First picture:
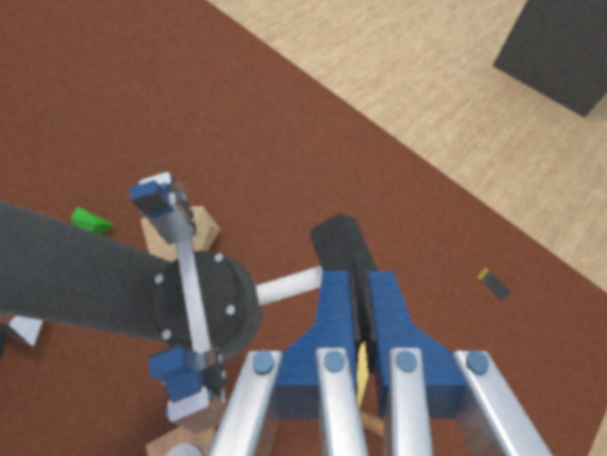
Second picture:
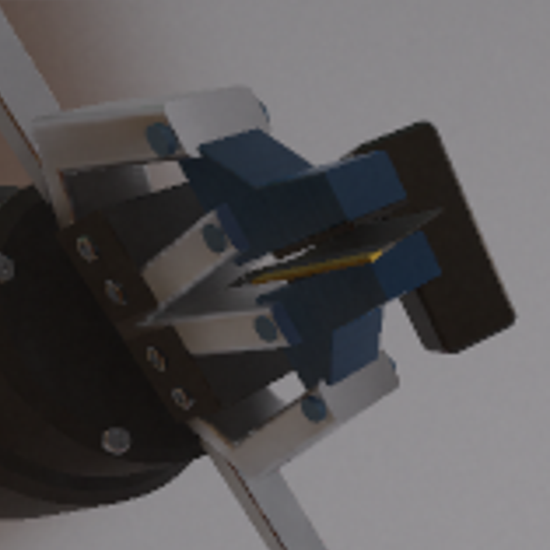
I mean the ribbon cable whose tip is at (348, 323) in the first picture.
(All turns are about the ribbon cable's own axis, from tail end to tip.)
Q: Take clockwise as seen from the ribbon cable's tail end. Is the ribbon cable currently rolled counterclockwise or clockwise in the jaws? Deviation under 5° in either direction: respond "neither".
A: Counterclockwise

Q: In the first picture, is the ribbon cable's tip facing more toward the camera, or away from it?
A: Away

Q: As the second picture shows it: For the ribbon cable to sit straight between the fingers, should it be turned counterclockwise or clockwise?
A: Counterclockwise
